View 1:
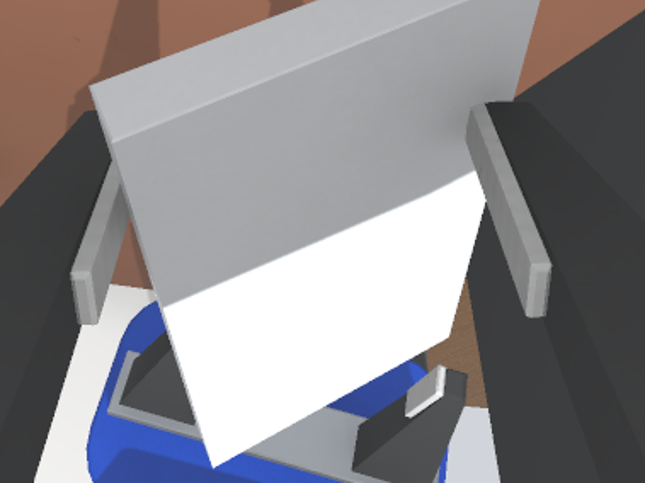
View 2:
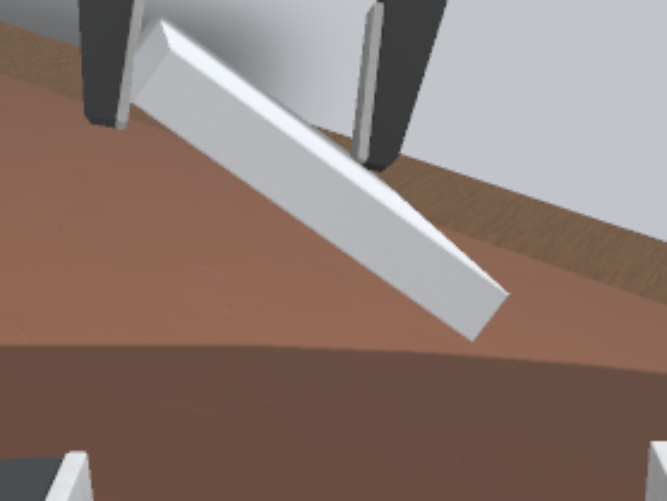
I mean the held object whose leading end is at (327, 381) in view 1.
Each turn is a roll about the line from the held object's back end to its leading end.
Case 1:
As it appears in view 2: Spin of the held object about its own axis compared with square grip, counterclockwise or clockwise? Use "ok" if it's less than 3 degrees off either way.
clockwise
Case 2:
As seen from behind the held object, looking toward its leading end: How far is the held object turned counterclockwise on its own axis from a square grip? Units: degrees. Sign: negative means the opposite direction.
26
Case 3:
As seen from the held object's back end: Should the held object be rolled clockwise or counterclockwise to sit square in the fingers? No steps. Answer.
clockwise
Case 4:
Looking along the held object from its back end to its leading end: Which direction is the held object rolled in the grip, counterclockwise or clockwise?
counterclockwise
